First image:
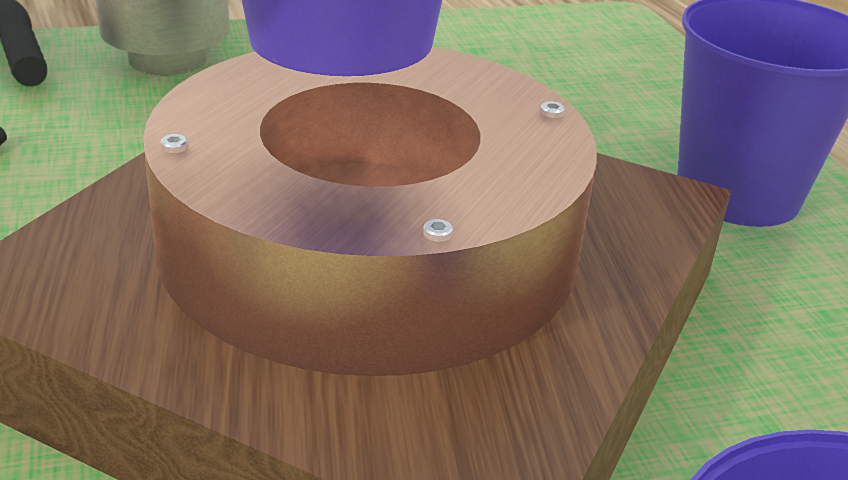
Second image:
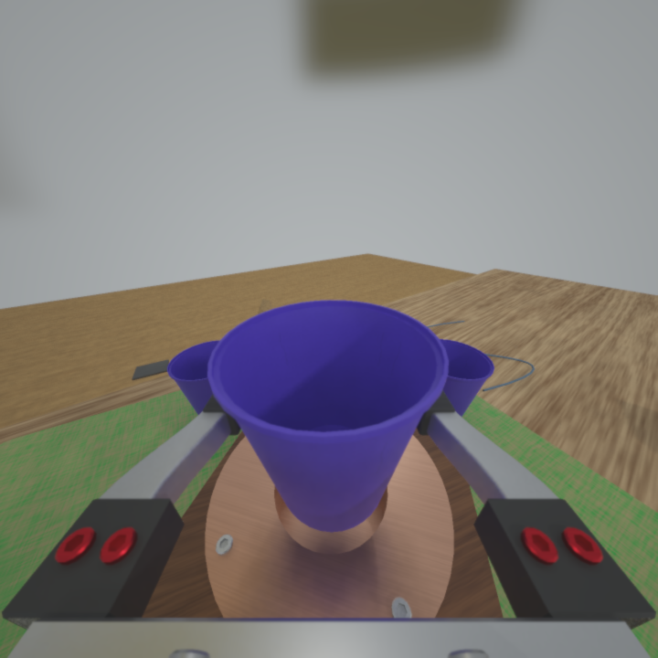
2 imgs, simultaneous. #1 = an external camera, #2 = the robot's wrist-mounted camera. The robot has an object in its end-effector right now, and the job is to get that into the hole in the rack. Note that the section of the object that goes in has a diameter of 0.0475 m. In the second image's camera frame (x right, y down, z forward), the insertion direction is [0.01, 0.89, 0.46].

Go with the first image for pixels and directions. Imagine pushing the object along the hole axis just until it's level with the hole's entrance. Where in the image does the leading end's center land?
x=340, y=126

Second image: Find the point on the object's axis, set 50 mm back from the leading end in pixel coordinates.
x=329, y=384

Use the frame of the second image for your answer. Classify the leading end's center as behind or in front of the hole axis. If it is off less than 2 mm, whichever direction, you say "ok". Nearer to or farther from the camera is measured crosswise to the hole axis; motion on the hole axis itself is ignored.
in front

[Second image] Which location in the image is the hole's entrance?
x=330, y=480

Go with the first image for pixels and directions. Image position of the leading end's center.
x=341, y=39

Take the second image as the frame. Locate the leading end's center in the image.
x=331, y=467

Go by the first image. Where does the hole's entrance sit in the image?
x=370, y=130

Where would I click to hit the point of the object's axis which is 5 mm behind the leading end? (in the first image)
x=341, y=20

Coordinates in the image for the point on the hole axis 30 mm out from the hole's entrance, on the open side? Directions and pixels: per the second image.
x=330, y=444

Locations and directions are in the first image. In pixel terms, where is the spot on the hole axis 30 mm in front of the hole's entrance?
x=374, y=26

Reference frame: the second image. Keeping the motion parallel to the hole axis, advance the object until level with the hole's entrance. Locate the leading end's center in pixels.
x=332, y=498

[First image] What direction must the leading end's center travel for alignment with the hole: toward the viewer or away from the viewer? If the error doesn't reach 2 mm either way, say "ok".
ok

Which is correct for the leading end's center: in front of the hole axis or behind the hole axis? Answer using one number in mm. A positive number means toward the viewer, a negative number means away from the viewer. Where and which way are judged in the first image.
-2
